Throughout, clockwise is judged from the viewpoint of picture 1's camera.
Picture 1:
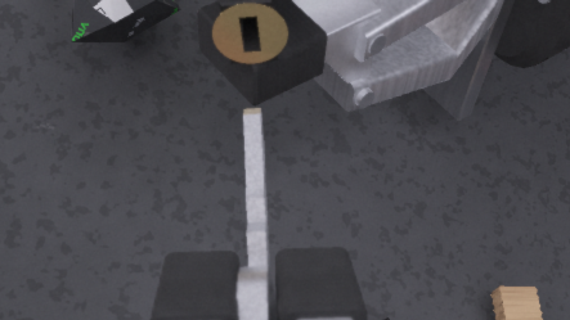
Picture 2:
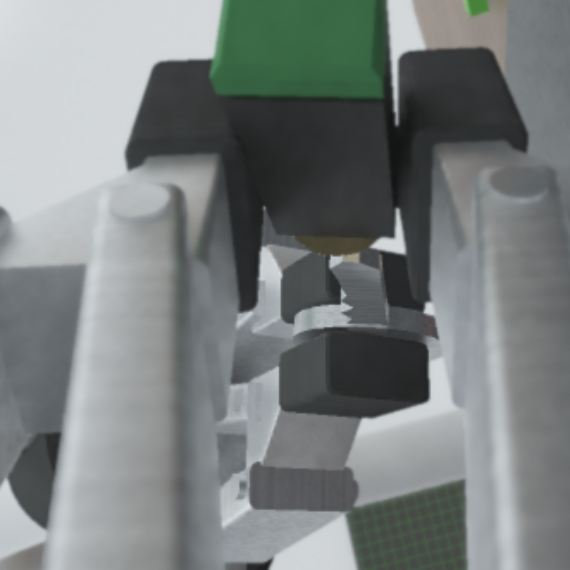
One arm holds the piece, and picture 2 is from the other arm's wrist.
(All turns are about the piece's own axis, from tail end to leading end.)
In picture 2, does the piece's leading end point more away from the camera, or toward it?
Toward
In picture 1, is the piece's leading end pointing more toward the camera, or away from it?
Away
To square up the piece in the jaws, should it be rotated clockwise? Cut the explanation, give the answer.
Yes
